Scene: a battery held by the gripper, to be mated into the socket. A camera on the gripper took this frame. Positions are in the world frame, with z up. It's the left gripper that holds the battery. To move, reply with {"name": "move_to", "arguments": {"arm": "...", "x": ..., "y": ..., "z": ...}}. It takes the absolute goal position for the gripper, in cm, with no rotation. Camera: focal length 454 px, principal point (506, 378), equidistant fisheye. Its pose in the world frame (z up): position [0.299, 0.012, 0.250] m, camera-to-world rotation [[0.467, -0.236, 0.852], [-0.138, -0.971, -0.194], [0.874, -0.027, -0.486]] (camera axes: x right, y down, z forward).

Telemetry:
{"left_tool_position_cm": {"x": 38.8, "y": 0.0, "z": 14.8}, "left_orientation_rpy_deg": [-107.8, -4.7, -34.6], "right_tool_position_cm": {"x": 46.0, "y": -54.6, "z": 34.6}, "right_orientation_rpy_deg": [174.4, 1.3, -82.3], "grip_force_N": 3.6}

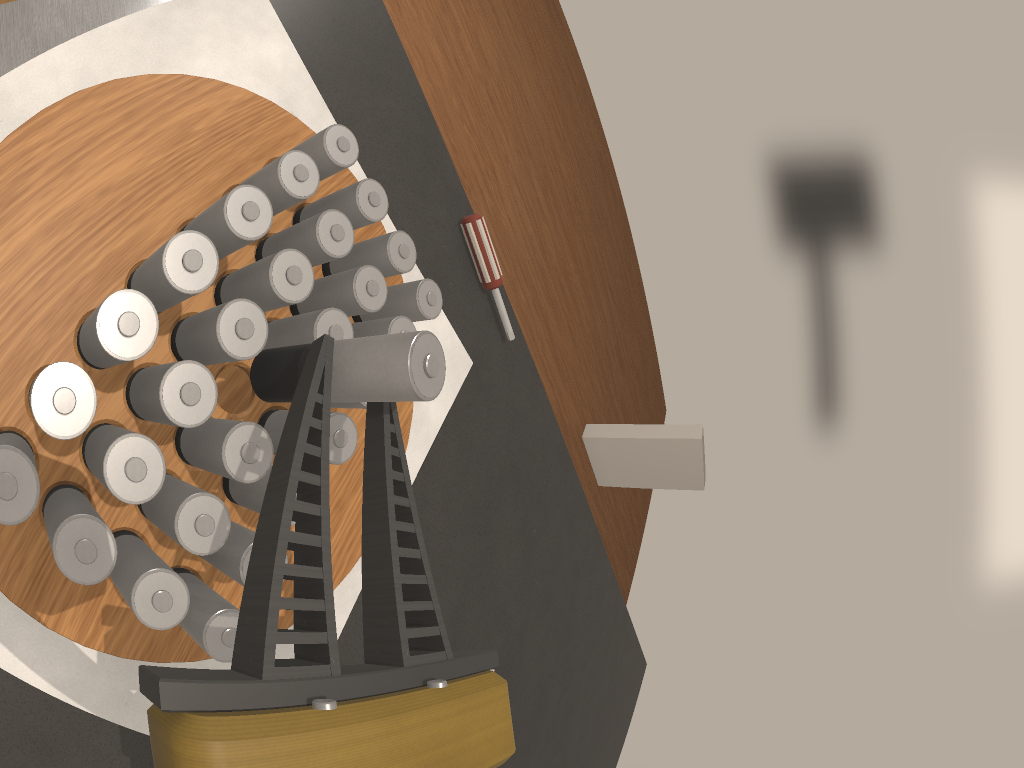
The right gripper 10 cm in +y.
{"name": "move_to", "arguments": {"arm": "right", "x": 46.0, "y": -44.6, "z": 34.6}}
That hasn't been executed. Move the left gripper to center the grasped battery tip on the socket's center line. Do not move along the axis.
{"name": "move_to", "arguments": {"arm": "left", "x": 38.7, "y": -0.4, "z": 14.8}}
